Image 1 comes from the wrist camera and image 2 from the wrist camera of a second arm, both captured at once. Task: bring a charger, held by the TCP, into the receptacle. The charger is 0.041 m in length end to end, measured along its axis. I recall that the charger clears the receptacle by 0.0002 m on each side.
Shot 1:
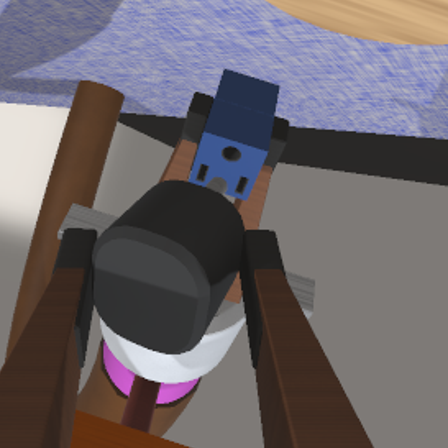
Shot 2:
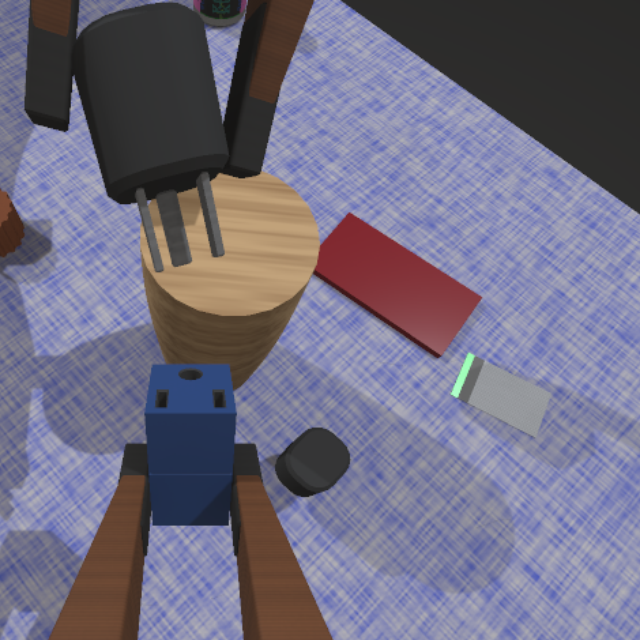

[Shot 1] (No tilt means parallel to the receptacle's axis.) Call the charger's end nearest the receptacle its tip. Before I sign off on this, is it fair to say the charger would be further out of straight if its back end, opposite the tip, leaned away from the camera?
No
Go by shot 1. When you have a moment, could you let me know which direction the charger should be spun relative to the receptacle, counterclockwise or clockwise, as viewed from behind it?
Clockwise
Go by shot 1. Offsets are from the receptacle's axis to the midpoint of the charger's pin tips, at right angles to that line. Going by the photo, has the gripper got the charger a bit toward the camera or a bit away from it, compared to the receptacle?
A bit toward the camera, 10.0 mm.
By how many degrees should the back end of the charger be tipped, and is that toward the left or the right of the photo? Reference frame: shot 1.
13°, toward the right.
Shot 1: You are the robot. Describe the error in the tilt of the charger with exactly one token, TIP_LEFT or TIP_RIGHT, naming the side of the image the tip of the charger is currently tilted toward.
TIP_RIGHT
